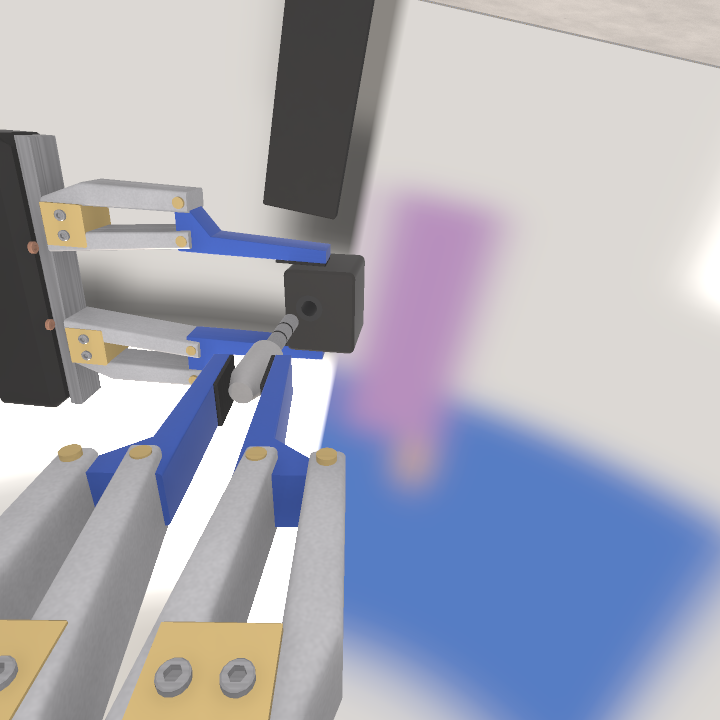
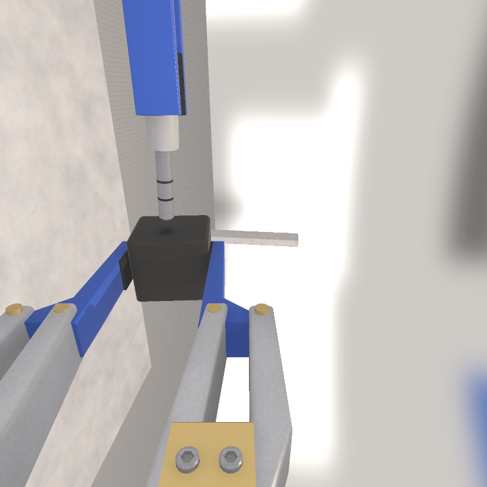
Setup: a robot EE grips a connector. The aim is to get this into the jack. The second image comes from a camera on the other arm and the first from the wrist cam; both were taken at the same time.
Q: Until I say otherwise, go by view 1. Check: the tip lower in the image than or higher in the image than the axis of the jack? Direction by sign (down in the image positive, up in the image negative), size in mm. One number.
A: 2
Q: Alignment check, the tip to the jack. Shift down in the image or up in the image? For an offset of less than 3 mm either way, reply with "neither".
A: neither
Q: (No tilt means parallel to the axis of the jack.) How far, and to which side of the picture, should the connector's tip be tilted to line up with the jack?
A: 2° to the left
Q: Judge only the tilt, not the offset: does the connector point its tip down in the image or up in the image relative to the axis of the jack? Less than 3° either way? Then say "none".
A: Up
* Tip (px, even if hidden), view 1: (291, 320)
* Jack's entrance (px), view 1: (309, 308)
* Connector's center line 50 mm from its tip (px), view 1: (246, 385)
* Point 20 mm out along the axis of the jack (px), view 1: (297, 325)
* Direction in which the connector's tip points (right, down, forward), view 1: [0.17, -0.48, 0.86]
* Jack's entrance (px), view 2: (165, 231)
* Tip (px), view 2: (166, 218)
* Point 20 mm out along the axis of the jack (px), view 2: (160, 189)
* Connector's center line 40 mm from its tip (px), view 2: (161, 119)
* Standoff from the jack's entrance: 9 mm
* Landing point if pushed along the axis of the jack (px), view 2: (168, 236)
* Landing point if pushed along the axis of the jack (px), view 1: (297, 312)
